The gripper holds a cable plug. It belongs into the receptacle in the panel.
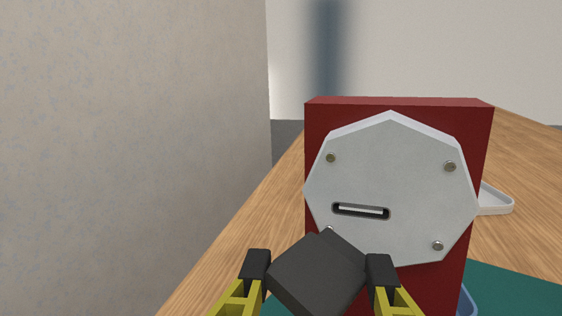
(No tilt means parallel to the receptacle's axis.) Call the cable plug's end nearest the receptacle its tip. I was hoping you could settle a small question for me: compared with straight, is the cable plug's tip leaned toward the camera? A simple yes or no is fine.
Yes

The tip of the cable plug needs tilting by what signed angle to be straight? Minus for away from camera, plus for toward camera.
-4.6°

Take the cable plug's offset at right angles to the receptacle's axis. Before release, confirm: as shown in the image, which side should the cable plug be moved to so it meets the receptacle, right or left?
Right

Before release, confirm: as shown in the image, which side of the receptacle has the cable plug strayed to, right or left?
Left

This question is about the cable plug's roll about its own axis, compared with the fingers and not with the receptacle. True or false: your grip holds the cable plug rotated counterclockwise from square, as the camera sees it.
False

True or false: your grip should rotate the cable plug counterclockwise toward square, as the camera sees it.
True

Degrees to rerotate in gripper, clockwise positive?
-19.2°

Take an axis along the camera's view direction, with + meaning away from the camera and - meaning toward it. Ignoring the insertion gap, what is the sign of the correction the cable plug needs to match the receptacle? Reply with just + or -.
-

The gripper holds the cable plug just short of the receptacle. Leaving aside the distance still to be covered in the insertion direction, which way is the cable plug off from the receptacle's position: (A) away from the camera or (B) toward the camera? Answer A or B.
A

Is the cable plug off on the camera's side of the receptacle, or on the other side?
the other side

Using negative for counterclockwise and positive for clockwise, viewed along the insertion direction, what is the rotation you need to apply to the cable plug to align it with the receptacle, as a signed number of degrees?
-20.0°

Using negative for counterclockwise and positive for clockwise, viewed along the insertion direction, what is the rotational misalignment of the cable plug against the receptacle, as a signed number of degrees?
+20.0°

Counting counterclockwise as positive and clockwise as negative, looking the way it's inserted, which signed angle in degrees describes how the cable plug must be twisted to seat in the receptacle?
20.0°

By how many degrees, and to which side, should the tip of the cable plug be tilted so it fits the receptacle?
21.1° to the left
